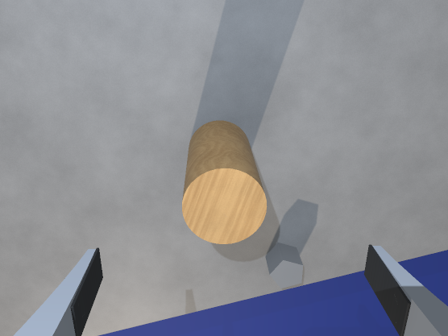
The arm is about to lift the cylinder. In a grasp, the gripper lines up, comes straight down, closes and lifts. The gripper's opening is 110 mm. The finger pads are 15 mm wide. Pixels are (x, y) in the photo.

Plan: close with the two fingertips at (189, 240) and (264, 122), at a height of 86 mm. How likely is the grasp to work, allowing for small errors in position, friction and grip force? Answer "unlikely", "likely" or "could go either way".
likely
